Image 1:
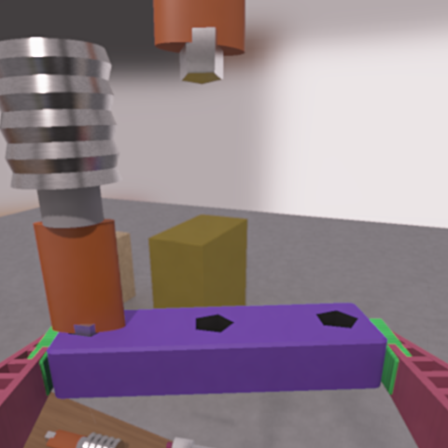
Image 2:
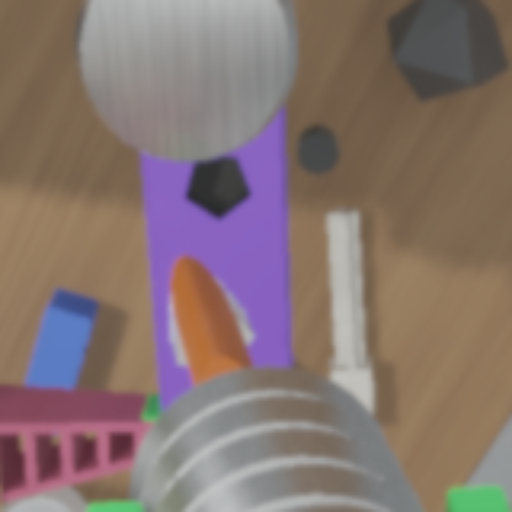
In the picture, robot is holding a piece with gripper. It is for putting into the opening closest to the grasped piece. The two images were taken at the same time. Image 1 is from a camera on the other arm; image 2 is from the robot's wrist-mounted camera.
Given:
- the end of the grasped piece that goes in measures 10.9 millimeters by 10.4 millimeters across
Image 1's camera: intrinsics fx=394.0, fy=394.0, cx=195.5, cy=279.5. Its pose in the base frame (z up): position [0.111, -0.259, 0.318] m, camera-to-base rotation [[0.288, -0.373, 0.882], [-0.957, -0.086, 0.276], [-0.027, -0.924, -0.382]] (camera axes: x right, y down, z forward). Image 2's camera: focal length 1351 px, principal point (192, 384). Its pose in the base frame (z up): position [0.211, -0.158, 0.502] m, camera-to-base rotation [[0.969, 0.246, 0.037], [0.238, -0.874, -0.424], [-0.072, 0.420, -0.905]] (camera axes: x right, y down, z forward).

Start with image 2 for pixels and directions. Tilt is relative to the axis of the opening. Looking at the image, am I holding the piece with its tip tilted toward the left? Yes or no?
Yes
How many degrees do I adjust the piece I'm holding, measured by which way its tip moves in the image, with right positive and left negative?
9°
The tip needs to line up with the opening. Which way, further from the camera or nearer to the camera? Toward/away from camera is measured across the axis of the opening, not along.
further
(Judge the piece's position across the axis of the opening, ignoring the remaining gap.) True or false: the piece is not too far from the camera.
True
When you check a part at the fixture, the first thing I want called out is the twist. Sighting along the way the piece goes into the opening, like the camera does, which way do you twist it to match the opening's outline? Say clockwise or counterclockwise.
clockwise
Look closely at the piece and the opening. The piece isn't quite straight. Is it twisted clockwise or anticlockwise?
anticlockwise
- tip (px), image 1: (201, 78)
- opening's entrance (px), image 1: (212, 323)
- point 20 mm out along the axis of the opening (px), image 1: (211, 262)
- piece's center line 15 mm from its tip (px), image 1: (200, 11)
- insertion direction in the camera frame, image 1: [0.03, 0.93, 0.36]
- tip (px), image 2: (203, 312)
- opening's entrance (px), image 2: (217, 186)
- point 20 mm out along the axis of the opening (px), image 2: (214, 218)
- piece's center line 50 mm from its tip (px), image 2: (261, 486)
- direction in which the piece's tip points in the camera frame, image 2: [-0.12, -0.42, 0.90]
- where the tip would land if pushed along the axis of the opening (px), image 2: (216, 177)
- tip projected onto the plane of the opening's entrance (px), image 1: (207, 323)
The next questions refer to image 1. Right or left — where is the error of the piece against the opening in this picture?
Left
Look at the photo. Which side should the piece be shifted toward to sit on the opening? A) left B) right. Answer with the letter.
B
